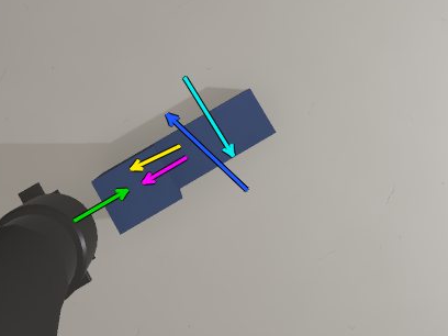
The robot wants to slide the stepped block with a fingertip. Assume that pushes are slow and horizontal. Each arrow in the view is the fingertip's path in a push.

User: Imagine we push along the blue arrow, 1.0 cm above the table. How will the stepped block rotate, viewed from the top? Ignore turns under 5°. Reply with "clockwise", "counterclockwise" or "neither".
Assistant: counterclockwise
